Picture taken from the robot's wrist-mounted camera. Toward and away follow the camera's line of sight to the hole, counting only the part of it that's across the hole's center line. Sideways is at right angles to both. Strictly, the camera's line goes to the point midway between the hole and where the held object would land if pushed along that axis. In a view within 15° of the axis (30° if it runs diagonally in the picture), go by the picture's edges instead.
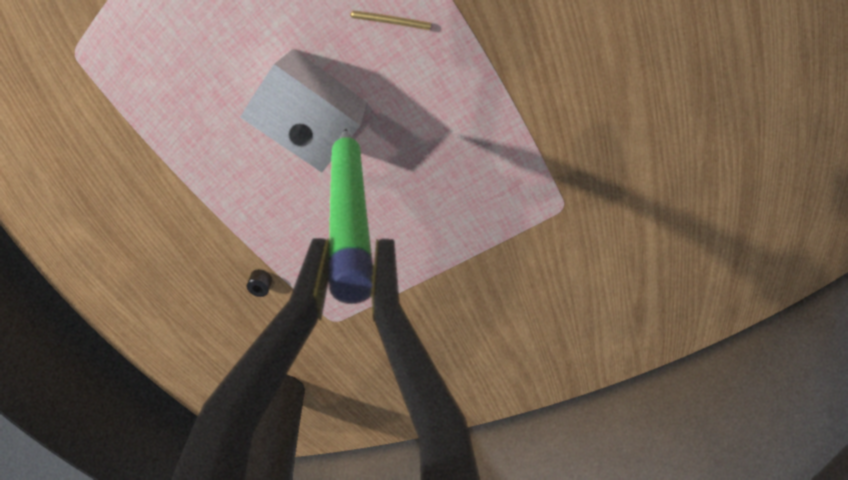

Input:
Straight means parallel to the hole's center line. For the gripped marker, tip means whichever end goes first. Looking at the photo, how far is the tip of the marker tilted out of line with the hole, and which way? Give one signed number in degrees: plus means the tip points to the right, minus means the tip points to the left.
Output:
-6.9°
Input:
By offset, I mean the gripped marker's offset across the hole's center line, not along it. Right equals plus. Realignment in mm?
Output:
-24.1 mm
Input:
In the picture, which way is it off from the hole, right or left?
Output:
right
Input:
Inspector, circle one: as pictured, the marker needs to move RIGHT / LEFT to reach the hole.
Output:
Left
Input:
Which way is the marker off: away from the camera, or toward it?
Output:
toward
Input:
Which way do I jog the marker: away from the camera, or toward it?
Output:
away
